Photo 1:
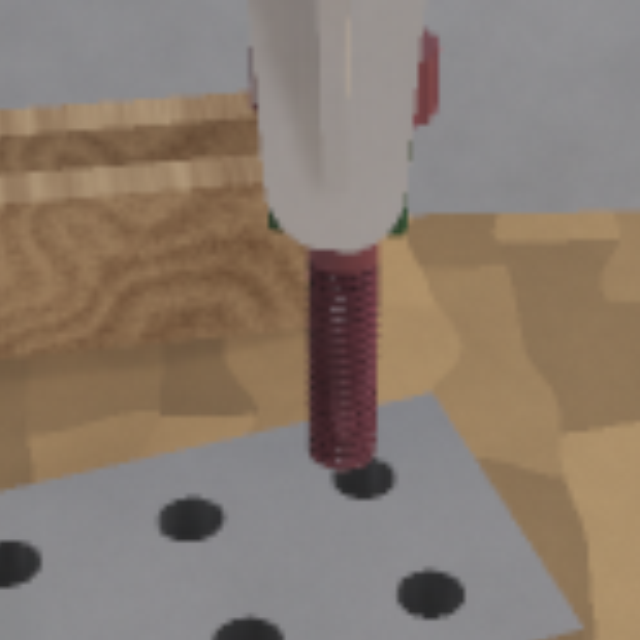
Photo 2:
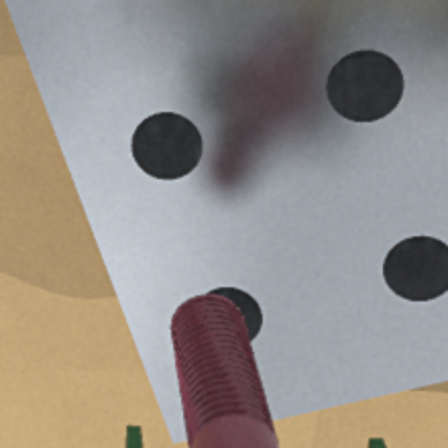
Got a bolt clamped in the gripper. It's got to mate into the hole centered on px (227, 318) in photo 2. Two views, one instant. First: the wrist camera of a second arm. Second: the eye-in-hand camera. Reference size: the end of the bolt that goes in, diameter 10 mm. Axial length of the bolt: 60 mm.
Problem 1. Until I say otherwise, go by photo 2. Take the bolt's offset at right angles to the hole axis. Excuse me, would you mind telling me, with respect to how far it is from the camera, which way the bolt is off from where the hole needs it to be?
Too near the camera

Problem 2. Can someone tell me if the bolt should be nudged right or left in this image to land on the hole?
It should be nudged right.

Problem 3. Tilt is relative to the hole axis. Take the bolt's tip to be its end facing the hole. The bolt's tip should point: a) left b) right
b
